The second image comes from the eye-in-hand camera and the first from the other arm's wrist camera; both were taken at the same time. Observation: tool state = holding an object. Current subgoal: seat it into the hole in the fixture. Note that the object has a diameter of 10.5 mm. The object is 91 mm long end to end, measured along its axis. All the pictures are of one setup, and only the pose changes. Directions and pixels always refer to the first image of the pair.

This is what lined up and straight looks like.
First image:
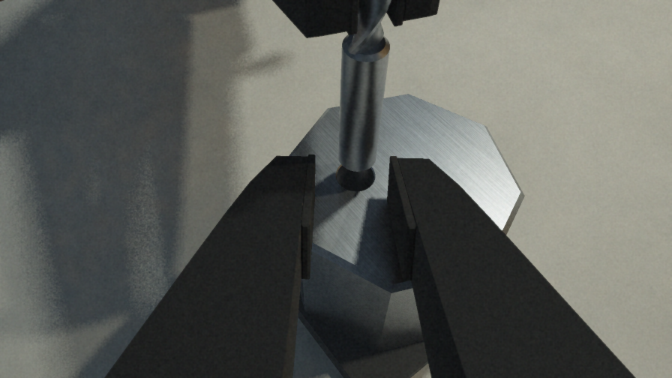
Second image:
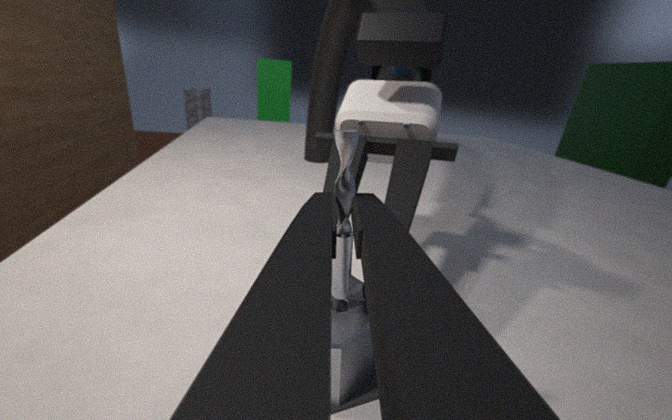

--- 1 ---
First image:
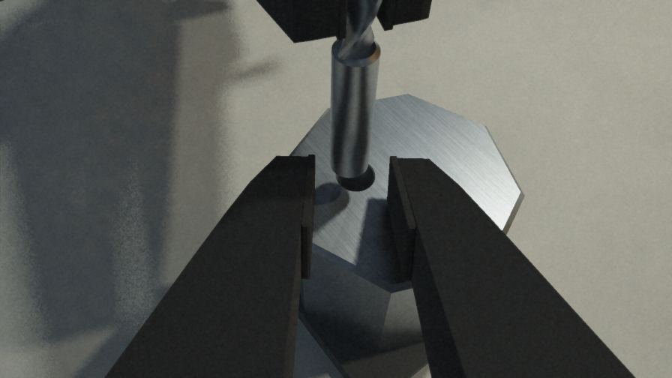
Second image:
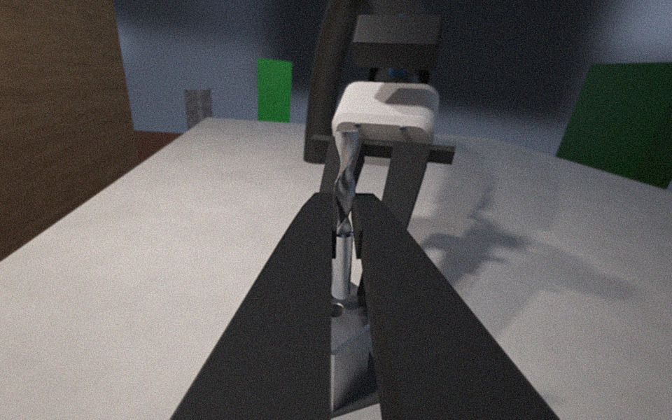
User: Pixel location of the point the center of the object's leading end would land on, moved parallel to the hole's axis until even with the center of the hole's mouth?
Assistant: (347, 184)

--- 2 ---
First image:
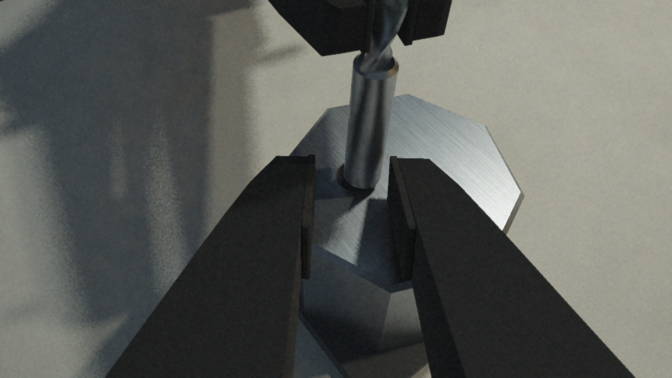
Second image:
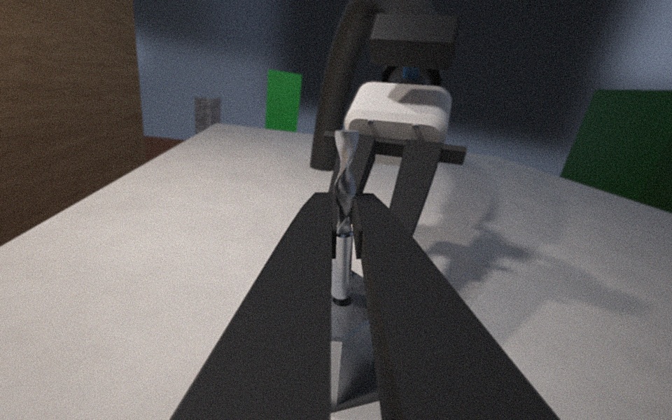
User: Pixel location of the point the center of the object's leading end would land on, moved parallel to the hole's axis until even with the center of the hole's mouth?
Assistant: (361, 180)

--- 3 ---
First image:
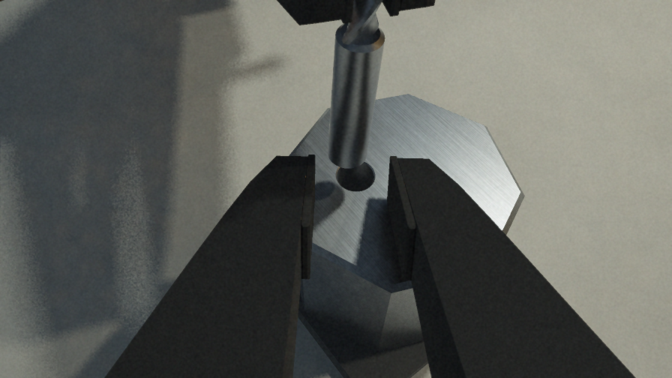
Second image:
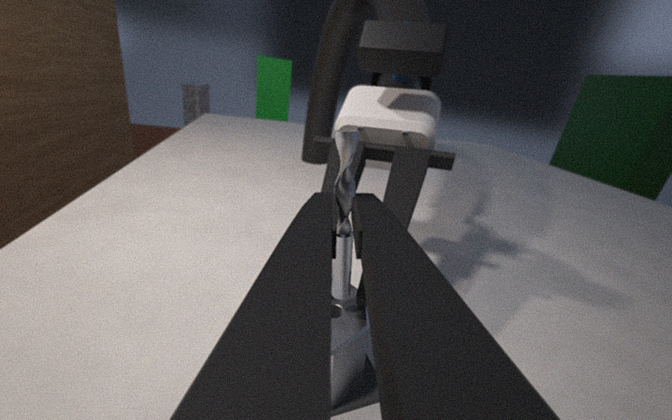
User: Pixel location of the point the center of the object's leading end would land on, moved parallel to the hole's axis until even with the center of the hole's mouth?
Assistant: (345, 180)

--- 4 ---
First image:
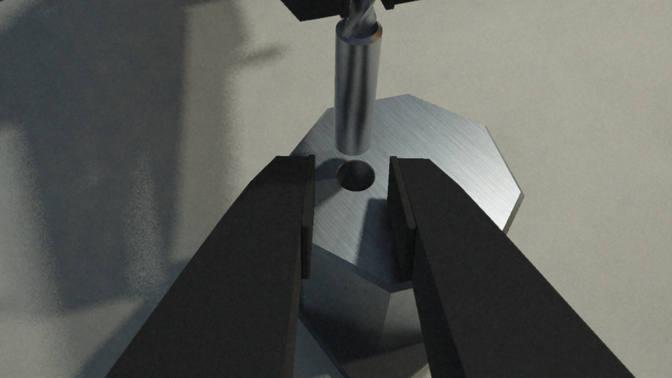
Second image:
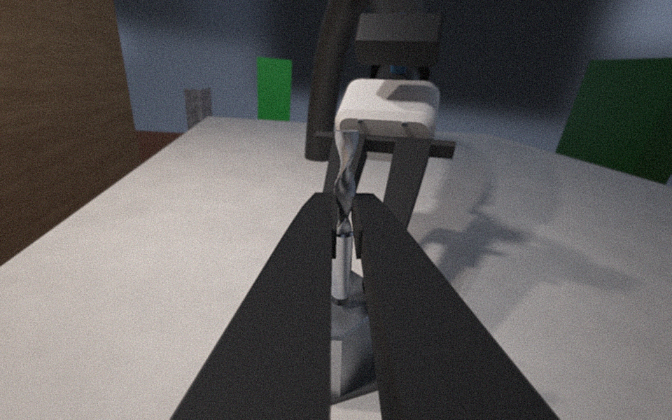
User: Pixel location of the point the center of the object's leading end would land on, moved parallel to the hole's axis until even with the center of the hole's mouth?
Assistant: (351, 161)
